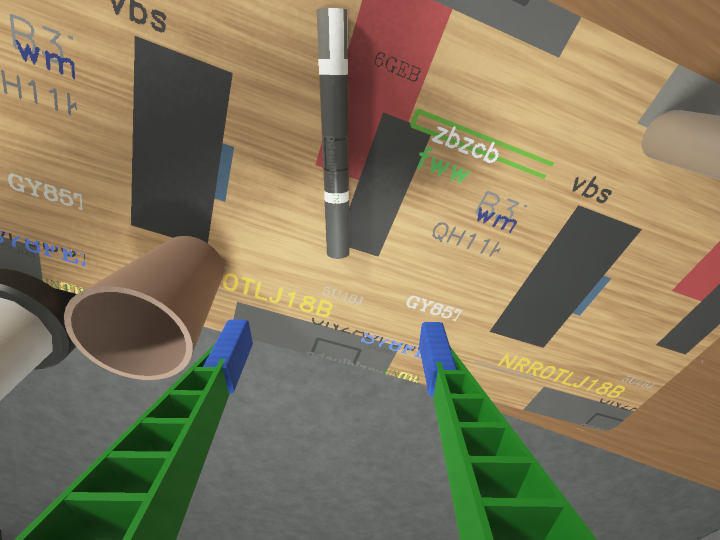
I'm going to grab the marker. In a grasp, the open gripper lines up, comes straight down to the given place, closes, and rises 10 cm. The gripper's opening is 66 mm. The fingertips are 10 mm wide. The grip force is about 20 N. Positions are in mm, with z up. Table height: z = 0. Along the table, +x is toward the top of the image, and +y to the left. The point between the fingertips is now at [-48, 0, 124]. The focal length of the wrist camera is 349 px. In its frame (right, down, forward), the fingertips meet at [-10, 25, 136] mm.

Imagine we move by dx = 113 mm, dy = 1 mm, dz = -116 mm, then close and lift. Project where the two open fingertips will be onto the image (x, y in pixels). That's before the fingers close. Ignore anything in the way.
[276, 13] and [405, 14]

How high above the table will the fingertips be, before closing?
7 mm

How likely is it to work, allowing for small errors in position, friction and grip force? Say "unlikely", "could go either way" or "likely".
likely

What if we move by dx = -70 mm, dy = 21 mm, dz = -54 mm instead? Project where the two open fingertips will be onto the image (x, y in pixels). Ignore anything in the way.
[259, 361] and [364, 362]
